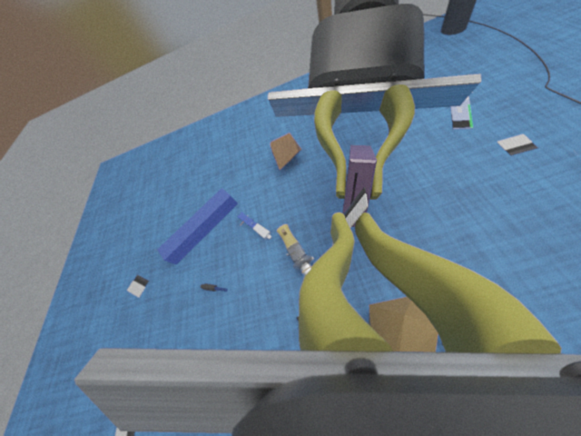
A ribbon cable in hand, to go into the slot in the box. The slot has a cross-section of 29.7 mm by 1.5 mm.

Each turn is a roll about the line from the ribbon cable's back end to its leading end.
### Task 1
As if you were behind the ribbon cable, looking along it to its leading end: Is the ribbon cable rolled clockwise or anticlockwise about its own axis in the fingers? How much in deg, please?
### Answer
26.3° clockwise
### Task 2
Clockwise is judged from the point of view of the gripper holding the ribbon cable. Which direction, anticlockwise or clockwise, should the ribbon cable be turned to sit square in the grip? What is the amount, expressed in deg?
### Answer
26.3° anticlockwise
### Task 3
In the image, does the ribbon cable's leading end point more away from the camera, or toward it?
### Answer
away
